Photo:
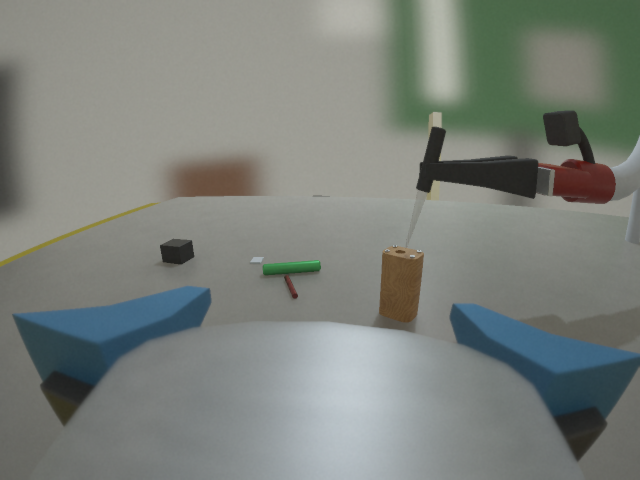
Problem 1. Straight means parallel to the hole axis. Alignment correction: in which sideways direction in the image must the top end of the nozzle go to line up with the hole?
Left
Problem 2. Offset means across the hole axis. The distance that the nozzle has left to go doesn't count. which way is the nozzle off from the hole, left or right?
right
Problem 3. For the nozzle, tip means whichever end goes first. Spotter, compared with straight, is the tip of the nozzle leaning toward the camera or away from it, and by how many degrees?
Toward the camera, 4.5°
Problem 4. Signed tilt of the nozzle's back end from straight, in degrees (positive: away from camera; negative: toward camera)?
+4.5°
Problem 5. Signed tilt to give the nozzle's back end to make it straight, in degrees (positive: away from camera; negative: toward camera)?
-4.5°
